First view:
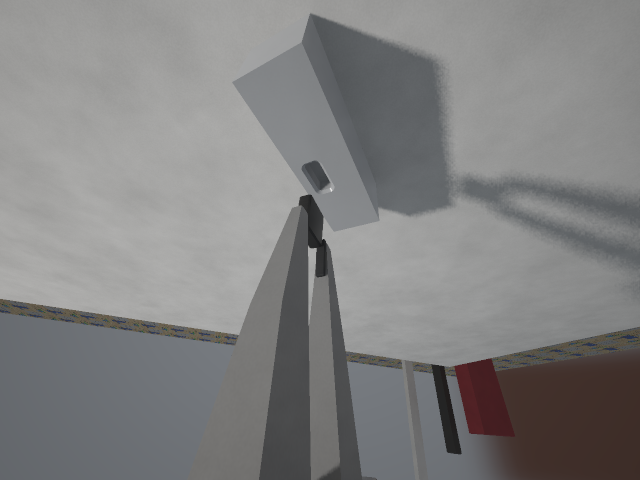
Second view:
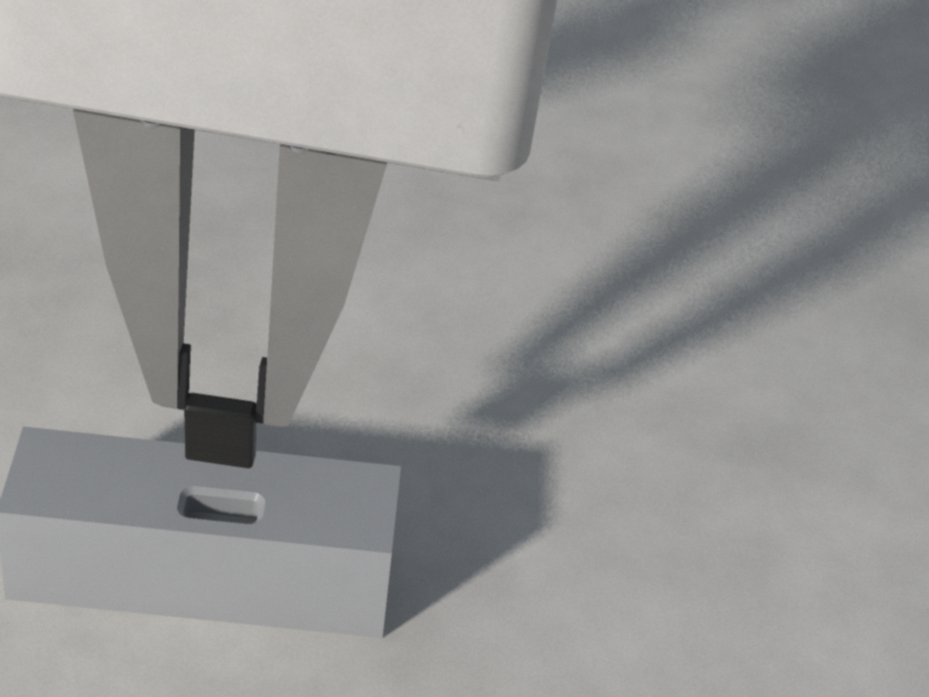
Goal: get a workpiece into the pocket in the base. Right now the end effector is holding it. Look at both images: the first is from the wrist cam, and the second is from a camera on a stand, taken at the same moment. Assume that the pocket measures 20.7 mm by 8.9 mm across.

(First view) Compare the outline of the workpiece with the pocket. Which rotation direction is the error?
Clockwise
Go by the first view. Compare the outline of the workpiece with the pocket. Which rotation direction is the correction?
Counterclockwise
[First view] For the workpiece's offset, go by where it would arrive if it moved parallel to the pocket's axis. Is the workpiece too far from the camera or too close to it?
Too far from the camera, by 1 mm.
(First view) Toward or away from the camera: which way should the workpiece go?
Toward the camera
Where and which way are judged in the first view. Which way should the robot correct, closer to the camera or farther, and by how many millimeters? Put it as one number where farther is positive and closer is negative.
-1 mm
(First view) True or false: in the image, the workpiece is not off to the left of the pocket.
False
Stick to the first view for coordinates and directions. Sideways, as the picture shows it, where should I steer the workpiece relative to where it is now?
Further right
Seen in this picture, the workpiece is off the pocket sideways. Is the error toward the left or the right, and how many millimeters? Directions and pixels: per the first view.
Toward the left, 2 mm
